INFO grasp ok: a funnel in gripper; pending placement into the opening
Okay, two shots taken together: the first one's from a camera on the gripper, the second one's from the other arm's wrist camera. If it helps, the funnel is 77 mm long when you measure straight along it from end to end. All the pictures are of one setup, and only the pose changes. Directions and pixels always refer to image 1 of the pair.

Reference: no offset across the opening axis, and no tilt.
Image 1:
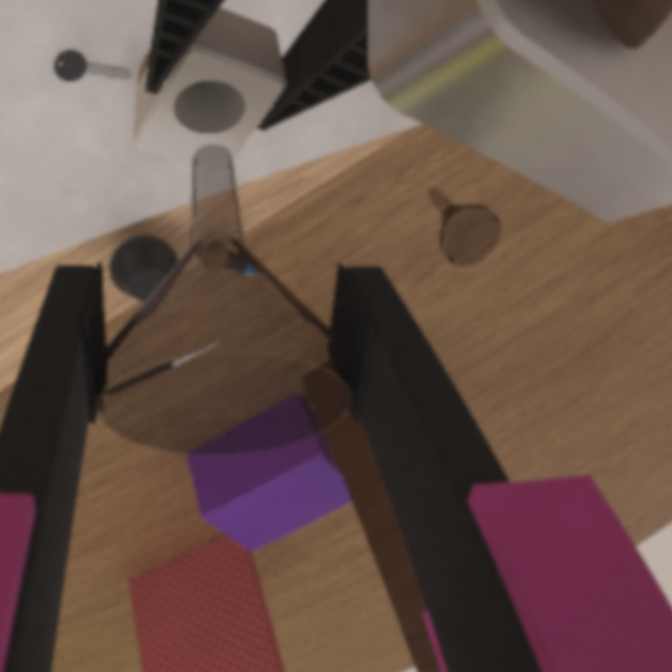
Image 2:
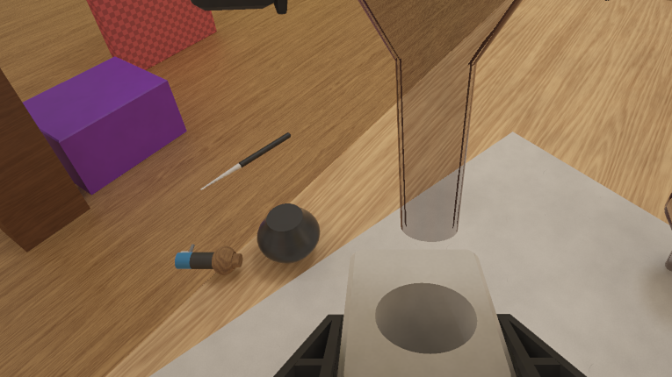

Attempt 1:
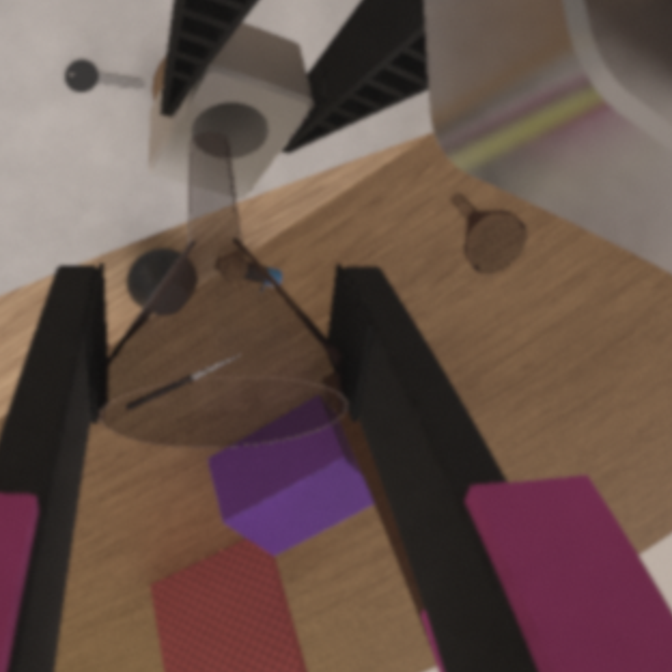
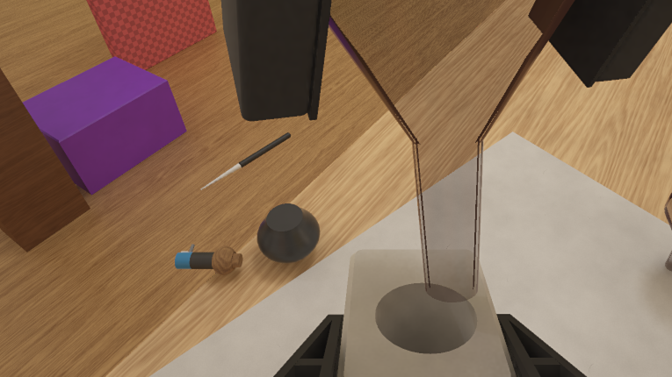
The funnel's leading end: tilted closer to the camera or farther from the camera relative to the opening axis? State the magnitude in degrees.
closer, 7.0°
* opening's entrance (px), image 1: [230, 131]
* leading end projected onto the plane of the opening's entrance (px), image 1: [208, 132]
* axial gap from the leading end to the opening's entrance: 5.3 mm
